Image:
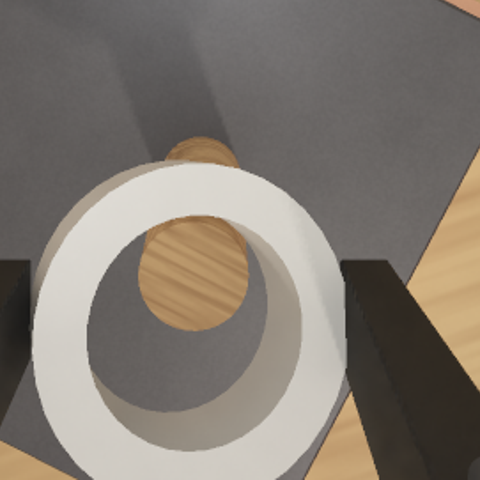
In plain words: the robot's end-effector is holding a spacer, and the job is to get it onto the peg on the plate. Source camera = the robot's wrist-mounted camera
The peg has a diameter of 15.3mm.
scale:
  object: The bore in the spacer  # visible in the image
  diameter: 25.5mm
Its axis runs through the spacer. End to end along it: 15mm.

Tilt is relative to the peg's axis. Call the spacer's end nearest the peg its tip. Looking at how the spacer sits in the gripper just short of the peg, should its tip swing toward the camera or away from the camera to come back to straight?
Its tip should swing 15° toward the camera.

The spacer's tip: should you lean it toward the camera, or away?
toward

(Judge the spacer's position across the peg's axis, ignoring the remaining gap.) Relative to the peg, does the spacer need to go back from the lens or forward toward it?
Forward toward the lens, 2 mm.

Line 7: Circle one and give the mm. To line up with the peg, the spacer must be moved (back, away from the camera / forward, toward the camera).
Forward, toward the camera, 2 mm

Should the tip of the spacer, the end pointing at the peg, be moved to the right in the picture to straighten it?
Yes

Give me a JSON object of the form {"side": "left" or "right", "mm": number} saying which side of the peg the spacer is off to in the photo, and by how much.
{"side": "left", "mm": 2}

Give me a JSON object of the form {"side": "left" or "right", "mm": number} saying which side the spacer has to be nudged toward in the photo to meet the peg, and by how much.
{"side": "right", "mm": 2}

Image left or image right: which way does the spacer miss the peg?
Image left
